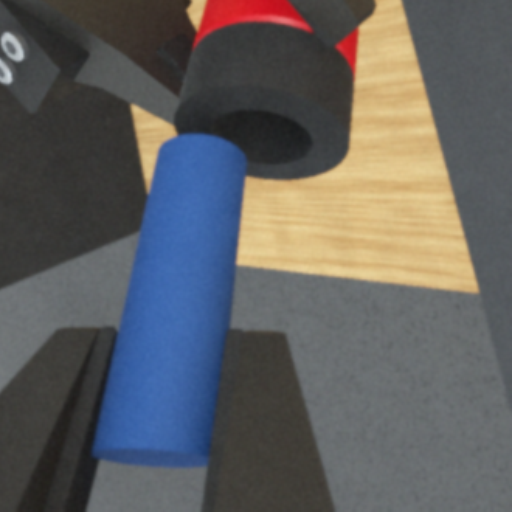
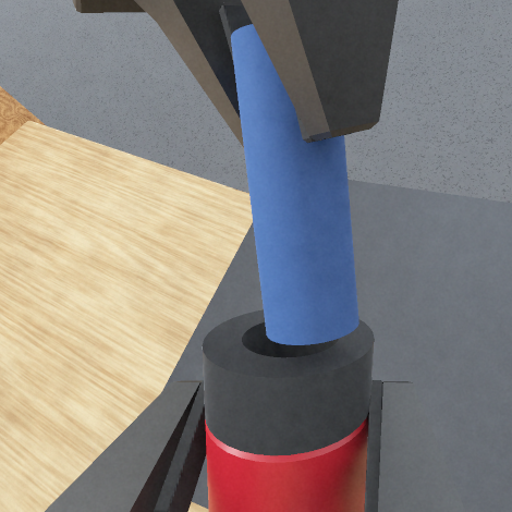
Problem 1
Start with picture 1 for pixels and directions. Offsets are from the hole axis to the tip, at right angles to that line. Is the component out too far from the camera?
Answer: Yes
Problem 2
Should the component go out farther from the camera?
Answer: No
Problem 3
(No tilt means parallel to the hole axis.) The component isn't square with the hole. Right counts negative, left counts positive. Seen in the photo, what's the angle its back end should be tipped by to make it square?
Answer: 4°
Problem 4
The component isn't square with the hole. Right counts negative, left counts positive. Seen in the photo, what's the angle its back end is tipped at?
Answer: -4°
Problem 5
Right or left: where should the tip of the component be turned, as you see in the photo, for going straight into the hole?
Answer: right
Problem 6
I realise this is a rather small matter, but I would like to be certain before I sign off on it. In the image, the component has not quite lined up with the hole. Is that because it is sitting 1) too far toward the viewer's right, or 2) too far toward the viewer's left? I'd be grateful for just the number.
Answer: 2
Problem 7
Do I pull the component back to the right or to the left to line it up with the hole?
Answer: right
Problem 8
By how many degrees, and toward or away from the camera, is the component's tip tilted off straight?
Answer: 6 degrees, away from the camera.
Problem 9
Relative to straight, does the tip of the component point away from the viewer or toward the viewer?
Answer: away
